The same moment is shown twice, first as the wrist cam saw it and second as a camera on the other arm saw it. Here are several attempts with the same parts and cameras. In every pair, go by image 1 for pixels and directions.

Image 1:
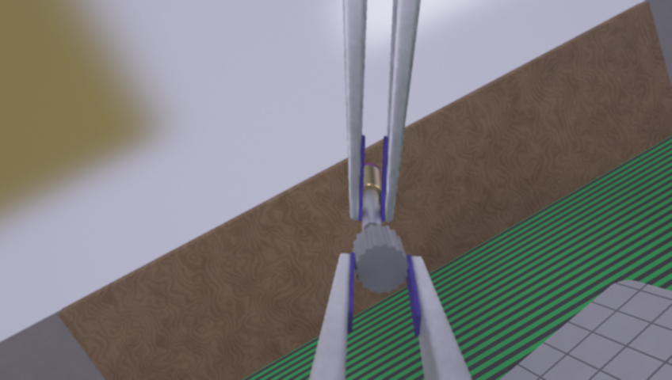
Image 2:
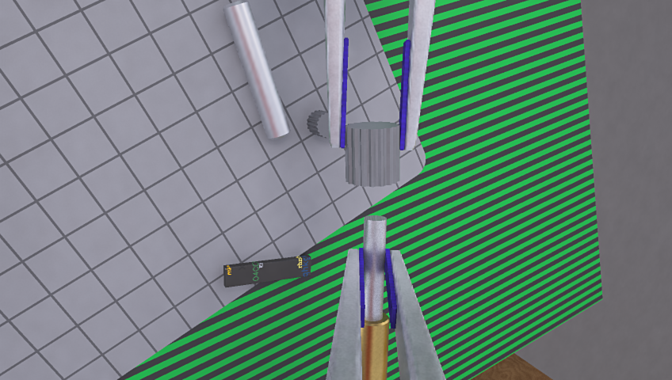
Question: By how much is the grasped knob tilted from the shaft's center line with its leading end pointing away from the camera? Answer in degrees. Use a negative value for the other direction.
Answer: +4

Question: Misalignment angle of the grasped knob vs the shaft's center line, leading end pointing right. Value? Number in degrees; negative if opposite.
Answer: -3

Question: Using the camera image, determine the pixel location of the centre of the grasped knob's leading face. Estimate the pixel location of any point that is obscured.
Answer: (377, 247)

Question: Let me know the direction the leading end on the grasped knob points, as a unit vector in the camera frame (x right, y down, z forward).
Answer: [-0.01, -0.30, 0.95]

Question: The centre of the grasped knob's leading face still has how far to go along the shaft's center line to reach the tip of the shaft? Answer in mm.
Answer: 14 mm

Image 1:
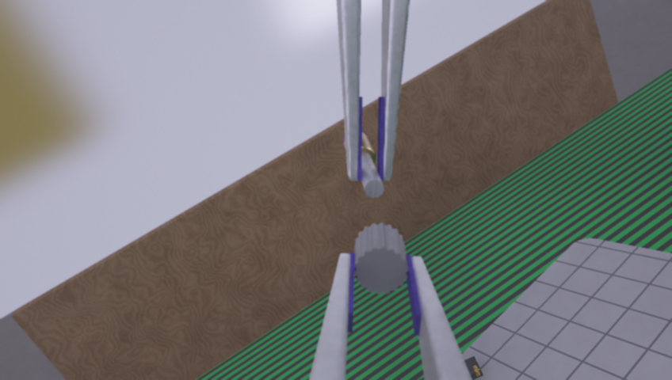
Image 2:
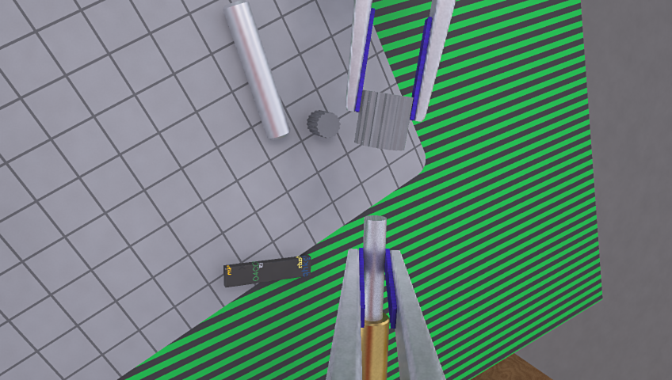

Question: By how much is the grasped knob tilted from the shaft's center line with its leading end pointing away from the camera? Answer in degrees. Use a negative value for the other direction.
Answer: +3

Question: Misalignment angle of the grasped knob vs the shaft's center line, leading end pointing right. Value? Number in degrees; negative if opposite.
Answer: +7

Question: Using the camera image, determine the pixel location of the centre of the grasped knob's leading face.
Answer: (379, 245)

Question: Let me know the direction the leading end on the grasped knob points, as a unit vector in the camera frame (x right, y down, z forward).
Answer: [0.05, -0.37, 0.93]

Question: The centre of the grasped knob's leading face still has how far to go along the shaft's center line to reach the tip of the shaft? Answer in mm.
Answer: 25 mm

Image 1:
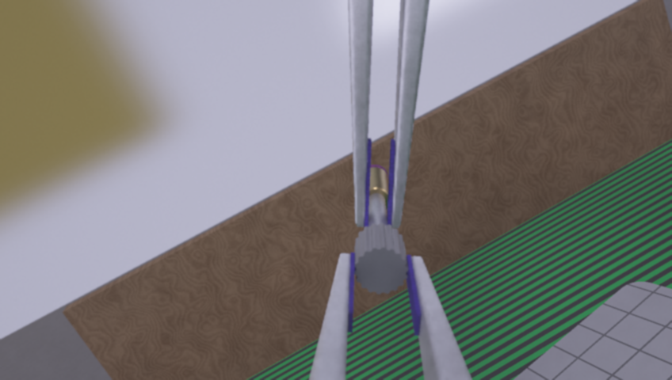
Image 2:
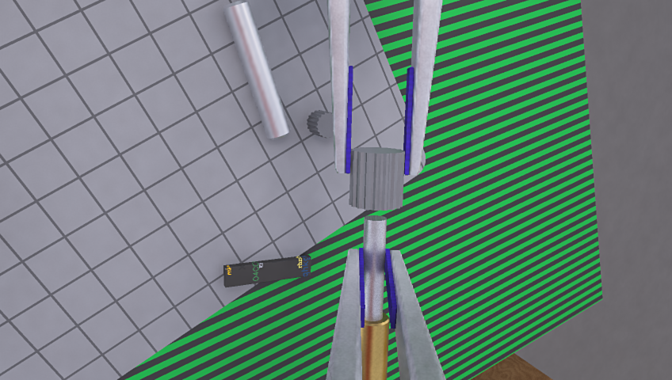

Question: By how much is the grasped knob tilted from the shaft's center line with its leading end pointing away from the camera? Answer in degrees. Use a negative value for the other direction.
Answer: 0

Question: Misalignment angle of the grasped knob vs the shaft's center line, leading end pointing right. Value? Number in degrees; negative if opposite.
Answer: 0

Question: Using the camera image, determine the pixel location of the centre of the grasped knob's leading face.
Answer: (379, 245)

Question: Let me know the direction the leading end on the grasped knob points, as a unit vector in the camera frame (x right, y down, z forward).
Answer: [0.05, -0.37, 0.93]

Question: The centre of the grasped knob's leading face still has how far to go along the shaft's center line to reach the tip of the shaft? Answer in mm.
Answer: 5 mm

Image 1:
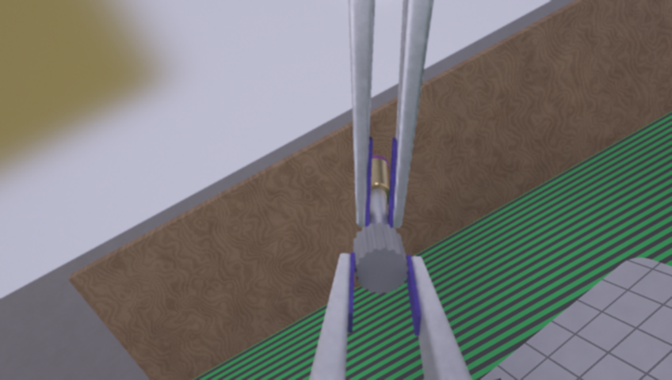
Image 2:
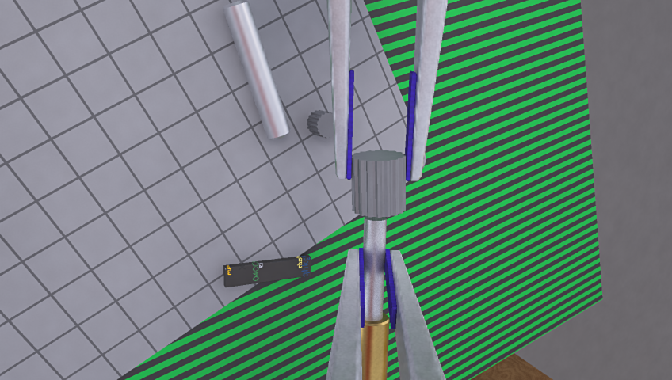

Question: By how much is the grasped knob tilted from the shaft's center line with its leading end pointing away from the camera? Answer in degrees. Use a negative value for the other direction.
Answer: +4

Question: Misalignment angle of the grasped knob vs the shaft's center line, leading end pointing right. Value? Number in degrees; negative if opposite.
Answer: -3

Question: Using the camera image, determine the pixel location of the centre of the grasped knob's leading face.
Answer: (377, 244)

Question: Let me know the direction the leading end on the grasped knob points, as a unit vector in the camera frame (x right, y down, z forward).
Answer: [-0.01, -0.39, 0.92]

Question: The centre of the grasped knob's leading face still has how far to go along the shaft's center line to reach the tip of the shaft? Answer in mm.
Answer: 4 mm

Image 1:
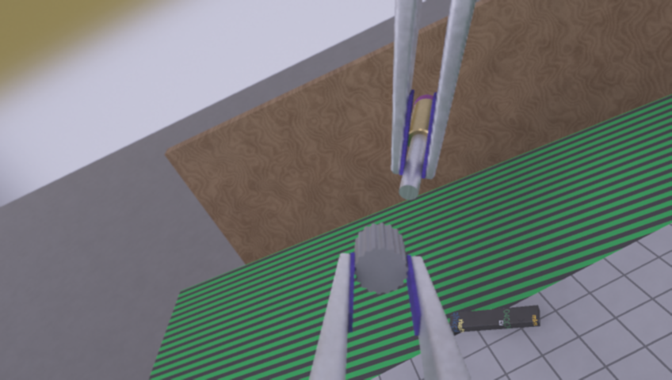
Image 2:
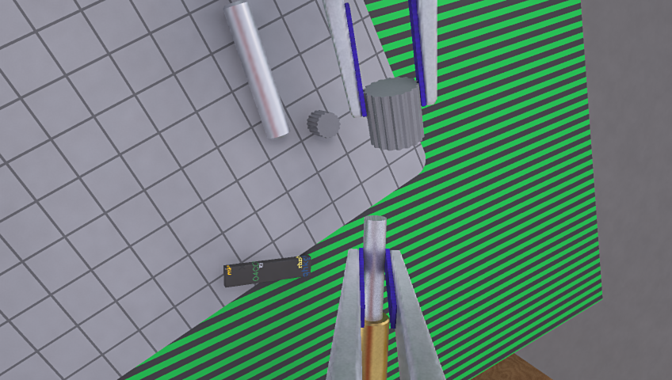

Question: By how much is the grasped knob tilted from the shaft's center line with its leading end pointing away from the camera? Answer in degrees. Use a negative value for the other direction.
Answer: +20

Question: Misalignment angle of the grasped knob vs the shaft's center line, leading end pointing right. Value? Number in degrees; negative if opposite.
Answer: -9

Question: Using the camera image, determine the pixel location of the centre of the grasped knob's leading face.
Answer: (379, 245)

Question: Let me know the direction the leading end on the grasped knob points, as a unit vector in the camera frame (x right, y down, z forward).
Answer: [0.05, -0.37, 0.93]

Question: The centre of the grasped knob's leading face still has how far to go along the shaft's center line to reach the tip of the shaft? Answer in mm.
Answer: 28 mm
